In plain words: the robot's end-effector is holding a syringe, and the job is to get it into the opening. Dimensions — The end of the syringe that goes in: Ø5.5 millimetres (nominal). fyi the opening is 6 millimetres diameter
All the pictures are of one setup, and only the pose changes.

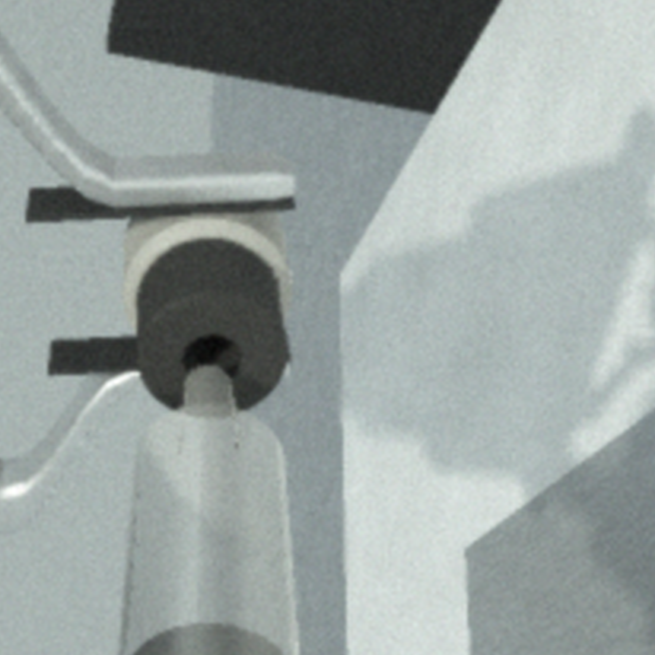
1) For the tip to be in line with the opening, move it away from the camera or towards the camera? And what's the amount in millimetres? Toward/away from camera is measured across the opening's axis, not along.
1.5 mm towards
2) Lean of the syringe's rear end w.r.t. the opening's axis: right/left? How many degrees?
2 degrees left
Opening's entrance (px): (212, 360)

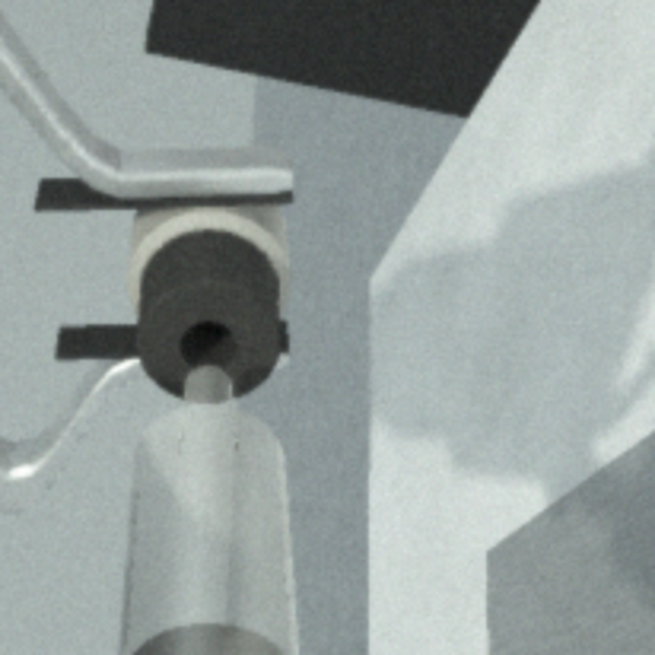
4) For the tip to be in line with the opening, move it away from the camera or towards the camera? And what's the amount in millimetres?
0.0 mm
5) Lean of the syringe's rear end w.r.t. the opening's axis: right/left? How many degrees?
0 degrees
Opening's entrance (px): (208, 346)

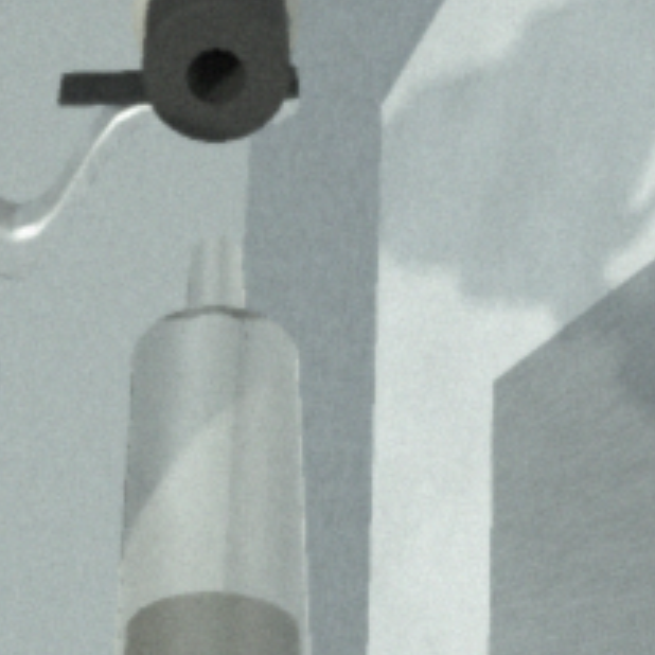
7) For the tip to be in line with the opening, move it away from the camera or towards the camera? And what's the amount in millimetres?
3.3 mm towards
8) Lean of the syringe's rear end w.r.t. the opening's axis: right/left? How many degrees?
0 degrees
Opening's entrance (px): (216, 77)

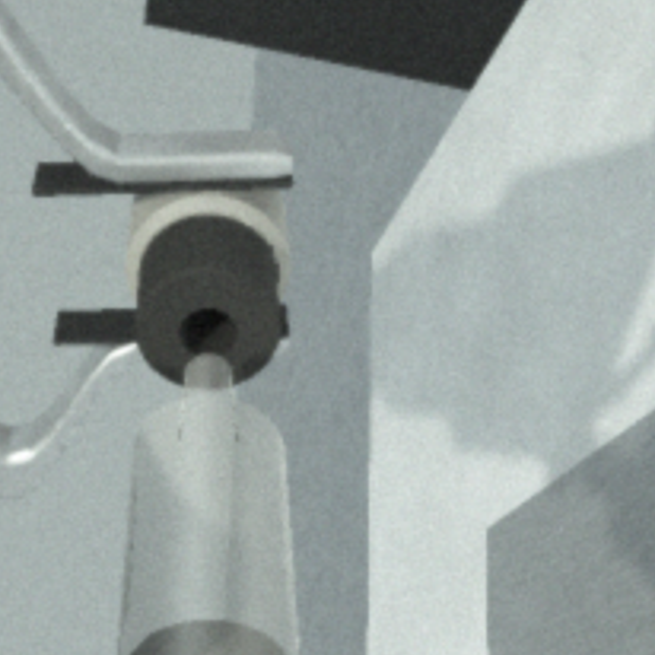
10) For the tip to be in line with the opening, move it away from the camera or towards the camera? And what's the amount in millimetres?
0.1 mm away
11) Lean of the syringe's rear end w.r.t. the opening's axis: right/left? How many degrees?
0 degrees
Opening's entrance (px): (207, 333)

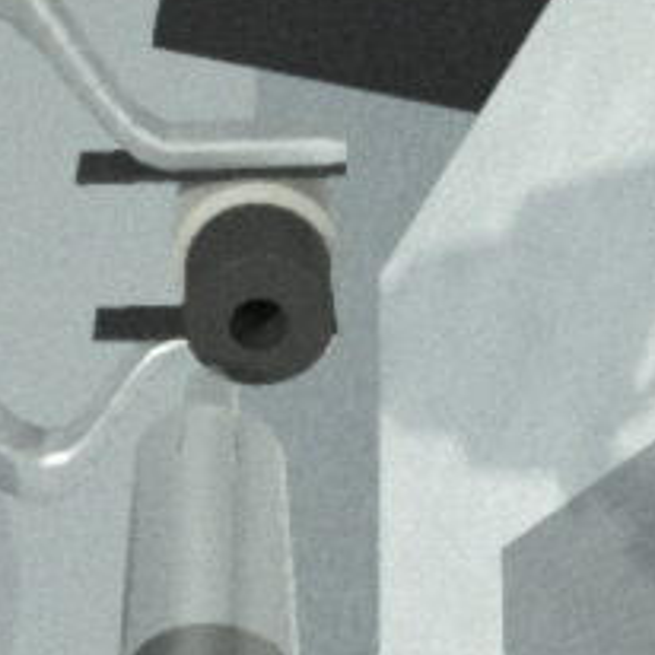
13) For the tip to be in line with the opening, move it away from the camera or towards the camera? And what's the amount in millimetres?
4.3 mm towards
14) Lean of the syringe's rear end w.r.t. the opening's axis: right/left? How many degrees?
0 degrees
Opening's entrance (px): (259, 325)

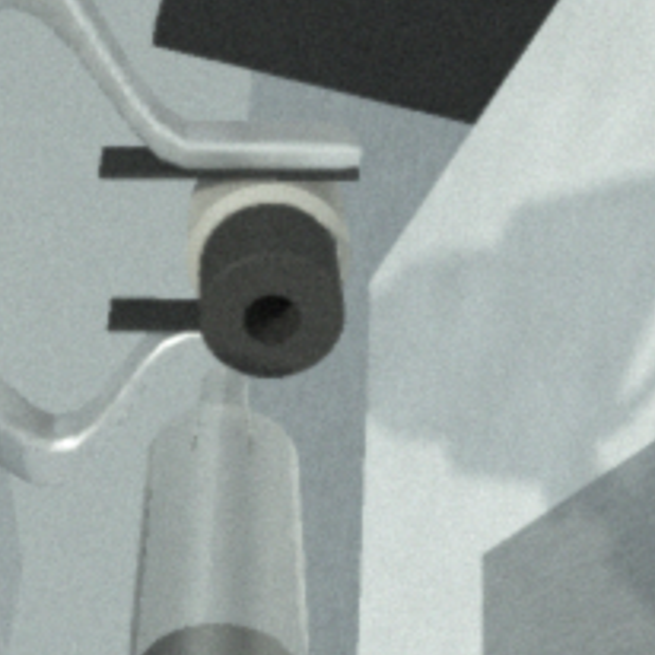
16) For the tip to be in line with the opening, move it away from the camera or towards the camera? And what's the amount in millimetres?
2.1 mm towards
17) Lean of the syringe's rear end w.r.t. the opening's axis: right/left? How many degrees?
1 degree left
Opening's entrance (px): (271, 320)

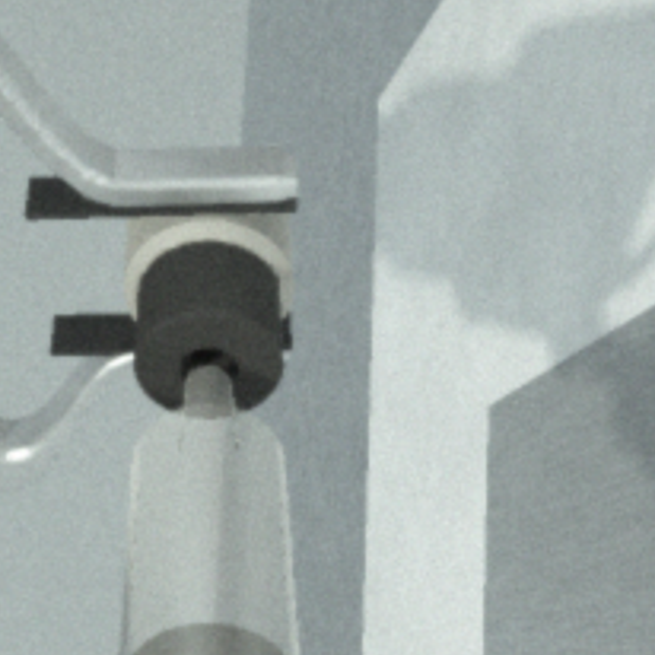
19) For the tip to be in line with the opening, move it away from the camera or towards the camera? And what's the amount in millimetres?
0.0 mm
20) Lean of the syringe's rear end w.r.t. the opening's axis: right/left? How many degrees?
0 degrees
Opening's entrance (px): (208, 370)

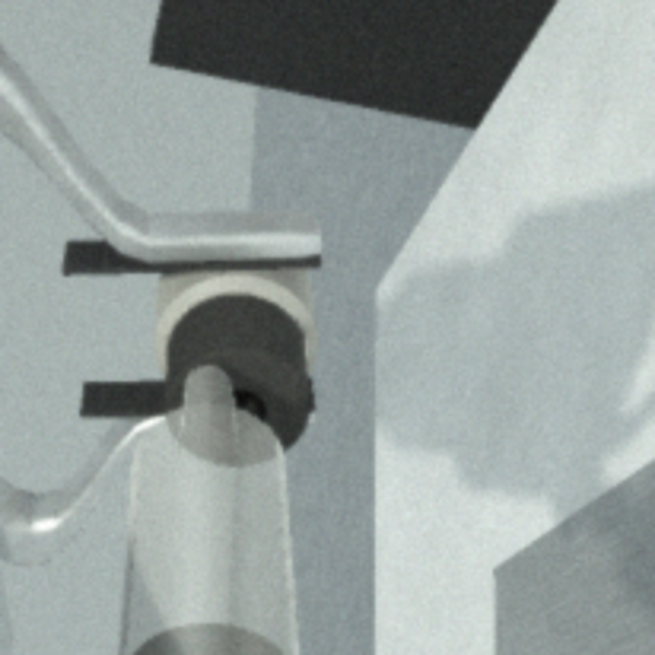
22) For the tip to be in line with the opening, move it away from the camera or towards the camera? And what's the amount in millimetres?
4.9 mm away
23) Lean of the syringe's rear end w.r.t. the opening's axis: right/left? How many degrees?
0 degrees
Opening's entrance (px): (237, 412)
